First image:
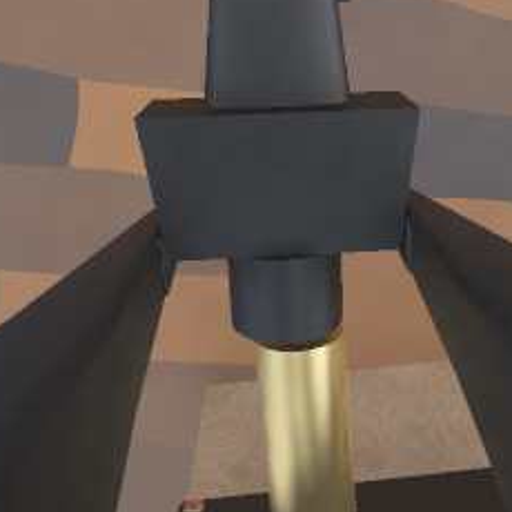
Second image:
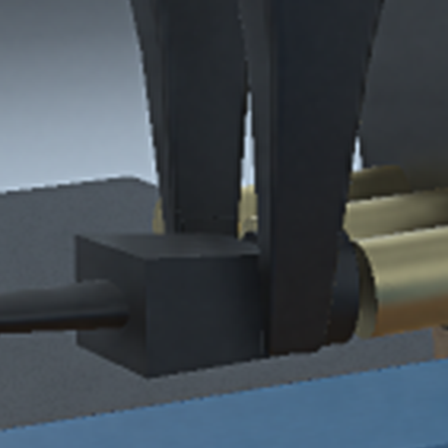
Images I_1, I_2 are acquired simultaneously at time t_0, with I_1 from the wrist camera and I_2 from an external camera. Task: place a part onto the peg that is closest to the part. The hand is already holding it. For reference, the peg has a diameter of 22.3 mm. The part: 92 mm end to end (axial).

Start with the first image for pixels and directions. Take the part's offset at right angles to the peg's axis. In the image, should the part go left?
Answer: No
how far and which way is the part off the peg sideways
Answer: 2.4 mm left
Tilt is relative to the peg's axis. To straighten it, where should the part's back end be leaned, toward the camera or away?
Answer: It should be leaned away from the camera.
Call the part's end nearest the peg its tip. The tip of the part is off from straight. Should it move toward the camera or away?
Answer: toward
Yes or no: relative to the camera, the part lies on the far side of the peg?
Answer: No
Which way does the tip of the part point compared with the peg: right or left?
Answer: Left
